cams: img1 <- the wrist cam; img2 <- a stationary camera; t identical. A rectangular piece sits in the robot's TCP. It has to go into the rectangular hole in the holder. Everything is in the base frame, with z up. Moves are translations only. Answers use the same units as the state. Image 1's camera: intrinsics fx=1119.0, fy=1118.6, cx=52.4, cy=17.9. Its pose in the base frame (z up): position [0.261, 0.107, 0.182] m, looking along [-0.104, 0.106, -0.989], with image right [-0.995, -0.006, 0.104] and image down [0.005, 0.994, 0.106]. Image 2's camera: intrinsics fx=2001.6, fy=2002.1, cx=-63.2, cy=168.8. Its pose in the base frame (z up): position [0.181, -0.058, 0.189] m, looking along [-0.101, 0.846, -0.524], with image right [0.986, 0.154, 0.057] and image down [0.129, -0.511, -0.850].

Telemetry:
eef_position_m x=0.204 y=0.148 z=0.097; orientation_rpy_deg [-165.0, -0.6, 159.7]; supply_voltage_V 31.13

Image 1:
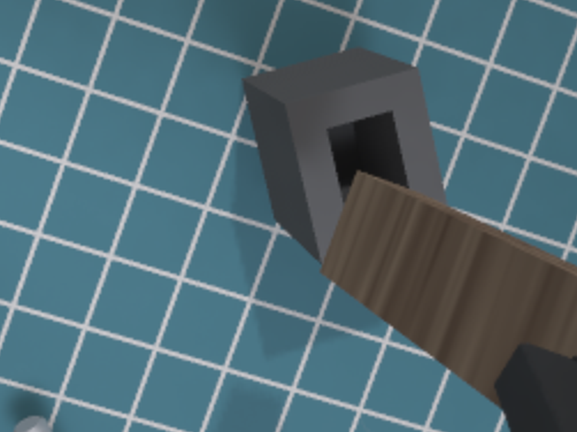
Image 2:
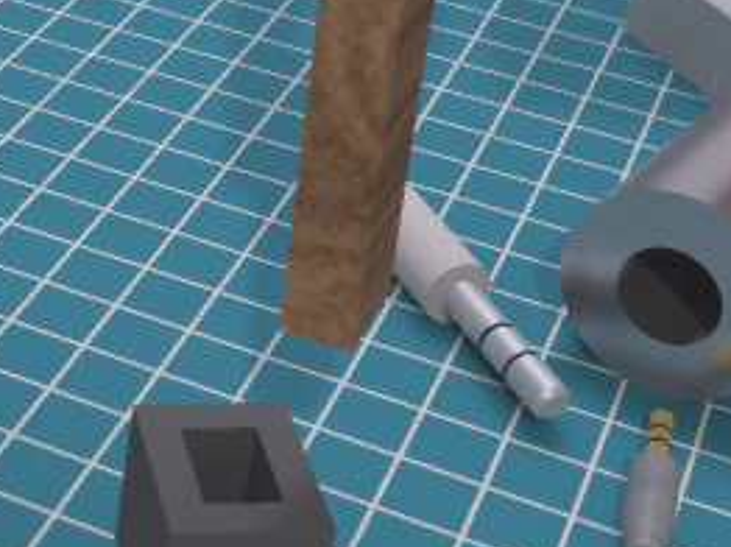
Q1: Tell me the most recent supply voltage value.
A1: 31.13 V
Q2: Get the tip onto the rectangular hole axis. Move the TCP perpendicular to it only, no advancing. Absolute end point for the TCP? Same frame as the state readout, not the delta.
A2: x=0.195 y=0.145 z=0.097
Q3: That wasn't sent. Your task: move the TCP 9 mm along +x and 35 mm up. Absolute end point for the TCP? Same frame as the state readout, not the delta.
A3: x=0.213 y=0.148 z=0.132
